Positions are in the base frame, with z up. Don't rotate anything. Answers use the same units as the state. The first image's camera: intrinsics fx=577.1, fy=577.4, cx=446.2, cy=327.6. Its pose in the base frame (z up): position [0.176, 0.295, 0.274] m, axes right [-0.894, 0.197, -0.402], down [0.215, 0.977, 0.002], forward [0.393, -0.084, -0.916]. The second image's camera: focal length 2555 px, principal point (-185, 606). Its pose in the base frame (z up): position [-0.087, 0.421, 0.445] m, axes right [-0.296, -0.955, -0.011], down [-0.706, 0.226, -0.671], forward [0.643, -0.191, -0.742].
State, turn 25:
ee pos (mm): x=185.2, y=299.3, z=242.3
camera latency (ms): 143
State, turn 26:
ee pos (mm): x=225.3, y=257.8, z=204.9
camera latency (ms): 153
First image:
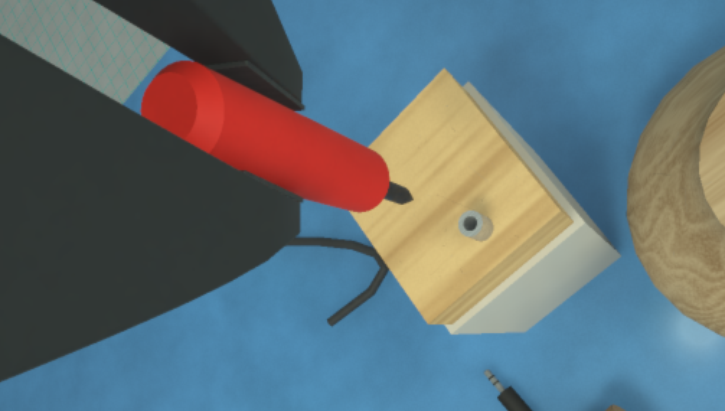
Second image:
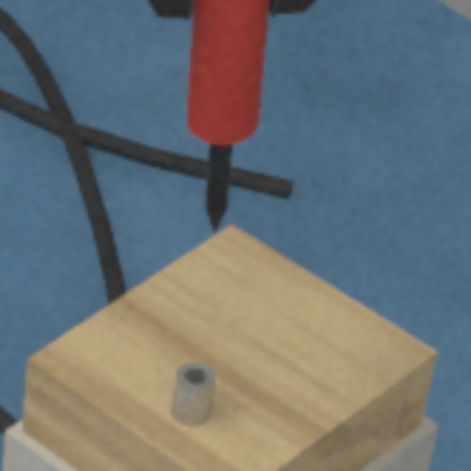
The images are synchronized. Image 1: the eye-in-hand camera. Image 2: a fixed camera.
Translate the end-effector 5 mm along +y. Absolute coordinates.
x=225.3, y=262.8, z=204.9
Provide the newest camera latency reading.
153 ms
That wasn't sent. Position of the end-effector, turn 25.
x=185.2, y=299.3, z=242.3
